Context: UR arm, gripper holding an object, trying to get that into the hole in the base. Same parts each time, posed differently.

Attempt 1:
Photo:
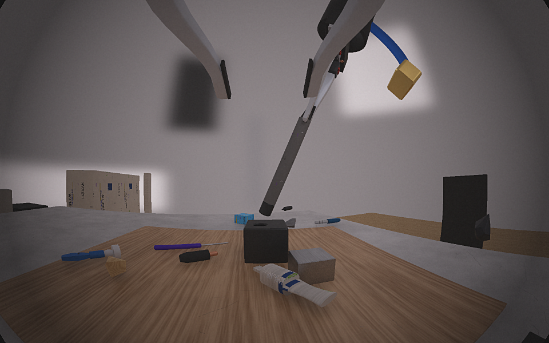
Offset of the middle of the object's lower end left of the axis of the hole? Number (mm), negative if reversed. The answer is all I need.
-5
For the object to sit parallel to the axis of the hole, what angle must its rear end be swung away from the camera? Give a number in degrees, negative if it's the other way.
7
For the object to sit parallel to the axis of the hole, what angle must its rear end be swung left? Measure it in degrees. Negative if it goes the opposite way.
23
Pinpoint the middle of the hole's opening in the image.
[259, 224]
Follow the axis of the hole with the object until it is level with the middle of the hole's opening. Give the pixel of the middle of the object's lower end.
[264, 226]
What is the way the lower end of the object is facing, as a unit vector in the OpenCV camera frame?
[-0.40, 0.92, 0.03]
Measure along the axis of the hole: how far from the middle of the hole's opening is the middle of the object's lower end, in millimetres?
13 mm

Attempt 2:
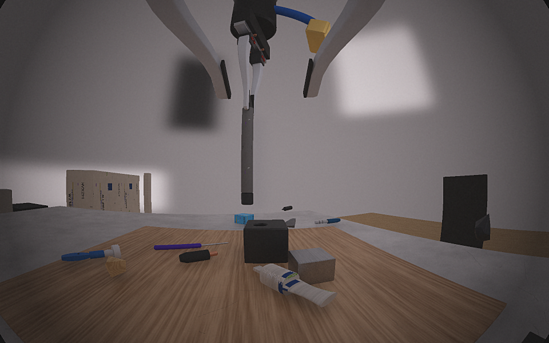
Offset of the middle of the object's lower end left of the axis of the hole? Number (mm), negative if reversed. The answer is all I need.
14
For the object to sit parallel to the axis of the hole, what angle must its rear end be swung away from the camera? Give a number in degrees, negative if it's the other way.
0
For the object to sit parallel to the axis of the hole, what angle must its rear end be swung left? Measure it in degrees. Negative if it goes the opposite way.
0
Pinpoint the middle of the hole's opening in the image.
[259, 224]
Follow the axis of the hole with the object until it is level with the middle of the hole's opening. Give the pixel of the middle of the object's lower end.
[247, 224]
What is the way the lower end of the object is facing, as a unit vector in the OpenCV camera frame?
[0.01, 1.00, -0.06]
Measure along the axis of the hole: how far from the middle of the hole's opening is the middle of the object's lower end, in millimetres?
23 mm

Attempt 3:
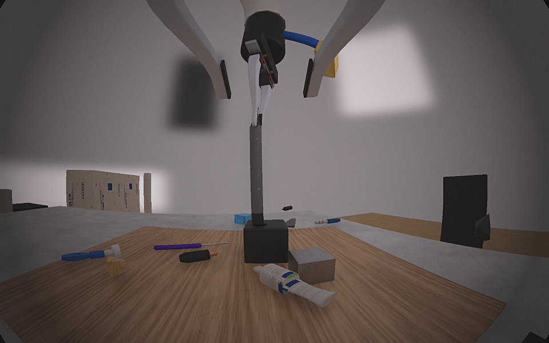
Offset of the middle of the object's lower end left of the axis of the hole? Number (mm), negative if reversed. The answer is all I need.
3
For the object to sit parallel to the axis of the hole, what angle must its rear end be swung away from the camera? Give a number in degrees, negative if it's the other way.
1
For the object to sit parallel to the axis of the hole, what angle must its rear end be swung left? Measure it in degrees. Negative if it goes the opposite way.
-1
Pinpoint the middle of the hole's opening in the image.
[259, 224]
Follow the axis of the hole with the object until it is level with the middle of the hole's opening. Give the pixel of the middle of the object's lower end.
[257, 224]
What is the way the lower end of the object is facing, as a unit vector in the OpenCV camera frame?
[0.02, 1.00, -0.04]
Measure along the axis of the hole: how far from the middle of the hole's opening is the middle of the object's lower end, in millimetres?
0 mm

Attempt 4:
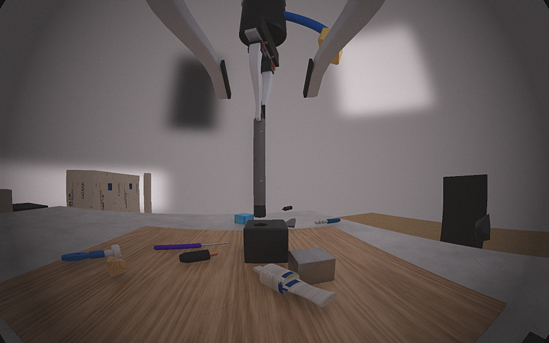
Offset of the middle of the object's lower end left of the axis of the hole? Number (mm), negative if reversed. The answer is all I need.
0
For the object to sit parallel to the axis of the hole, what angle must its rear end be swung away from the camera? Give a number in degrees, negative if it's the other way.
0
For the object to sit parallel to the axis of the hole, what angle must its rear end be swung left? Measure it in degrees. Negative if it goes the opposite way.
0
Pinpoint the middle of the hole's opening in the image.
[259, 224]
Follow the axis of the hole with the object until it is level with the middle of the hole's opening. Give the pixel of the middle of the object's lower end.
[259, 224]
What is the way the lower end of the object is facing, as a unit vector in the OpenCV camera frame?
[0.01, 1.00, -0.06]
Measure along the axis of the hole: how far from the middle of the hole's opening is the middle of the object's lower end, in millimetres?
9 mm

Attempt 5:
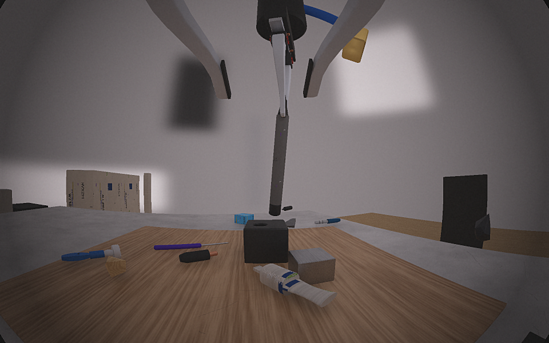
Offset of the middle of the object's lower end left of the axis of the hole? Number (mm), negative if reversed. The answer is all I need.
-17
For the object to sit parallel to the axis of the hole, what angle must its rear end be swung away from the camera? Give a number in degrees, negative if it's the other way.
14
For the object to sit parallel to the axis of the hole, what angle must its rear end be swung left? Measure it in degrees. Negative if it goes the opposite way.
4
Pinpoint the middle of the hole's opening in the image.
[259, 224]
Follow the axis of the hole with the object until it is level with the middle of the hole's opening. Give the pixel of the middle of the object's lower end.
[274, 223]
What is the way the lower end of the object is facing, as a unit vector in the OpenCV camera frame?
[-0.08, 0.98, 0.18]
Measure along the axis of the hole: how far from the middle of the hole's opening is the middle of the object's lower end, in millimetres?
11 mm
